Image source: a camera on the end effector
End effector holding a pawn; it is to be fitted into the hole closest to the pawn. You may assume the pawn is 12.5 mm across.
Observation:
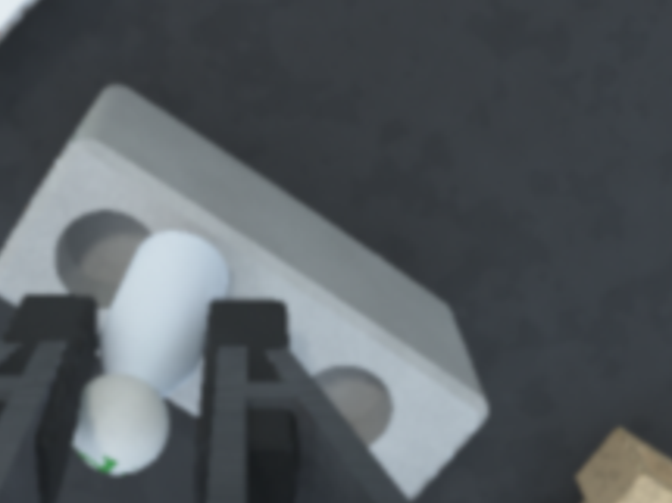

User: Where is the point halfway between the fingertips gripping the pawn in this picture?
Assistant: (153, 326)

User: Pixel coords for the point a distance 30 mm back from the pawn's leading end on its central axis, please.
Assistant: (114, 434)

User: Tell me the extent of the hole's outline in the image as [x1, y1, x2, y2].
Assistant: [54, 209, 160, 309]

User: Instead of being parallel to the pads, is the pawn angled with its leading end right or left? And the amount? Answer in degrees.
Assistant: right, 12°

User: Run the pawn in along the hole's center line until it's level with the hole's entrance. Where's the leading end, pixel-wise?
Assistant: (183, 261)

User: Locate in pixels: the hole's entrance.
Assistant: (107, 260)

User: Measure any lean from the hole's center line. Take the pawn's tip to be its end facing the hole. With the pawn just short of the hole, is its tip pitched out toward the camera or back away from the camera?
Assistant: Out toward the camera

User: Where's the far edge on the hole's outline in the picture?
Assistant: (96, 308)

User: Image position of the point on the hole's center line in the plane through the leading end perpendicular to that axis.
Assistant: (105, 266)

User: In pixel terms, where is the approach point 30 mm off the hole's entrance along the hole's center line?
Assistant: (74, 360)

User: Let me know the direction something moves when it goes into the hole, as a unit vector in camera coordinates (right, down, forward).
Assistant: [0.01, -0.48, 0.87]

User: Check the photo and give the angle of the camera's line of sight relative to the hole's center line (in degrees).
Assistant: 22°

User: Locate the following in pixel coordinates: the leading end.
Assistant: (182, 267)

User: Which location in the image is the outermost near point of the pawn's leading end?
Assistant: (189, 234)

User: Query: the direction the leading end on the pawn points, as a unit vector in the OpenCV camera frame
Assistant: [0.22, -0.71, 0.67]

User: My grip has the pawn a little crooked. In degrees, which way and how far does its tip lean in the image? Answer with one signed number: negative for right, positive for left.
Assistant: -7°
